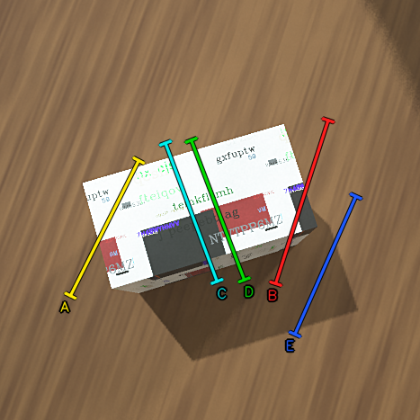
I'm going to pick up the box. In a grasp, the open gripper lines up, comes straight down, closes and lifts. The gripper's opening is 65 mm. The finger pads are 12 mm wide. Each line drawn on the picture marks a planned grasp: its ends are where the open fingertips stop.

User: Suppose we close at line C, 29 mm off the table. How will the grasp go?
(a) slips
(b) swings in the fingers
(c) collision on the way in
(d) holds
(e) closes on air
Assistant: d
